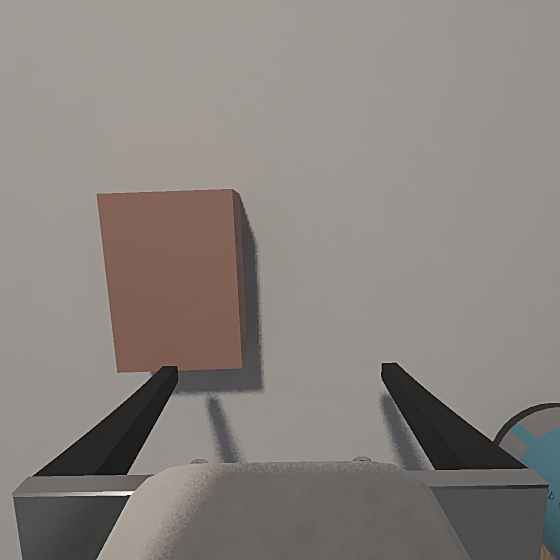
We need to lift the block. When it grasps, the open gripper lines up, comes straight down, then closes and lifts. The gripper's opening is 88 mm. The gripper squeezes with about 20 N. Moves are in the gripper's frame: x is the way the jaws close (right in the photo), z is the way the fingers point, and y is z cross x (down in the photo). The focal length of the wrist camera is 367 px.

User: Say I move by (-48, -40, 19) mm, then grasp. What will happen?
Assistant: It's held firmly, and lifts cleanly.
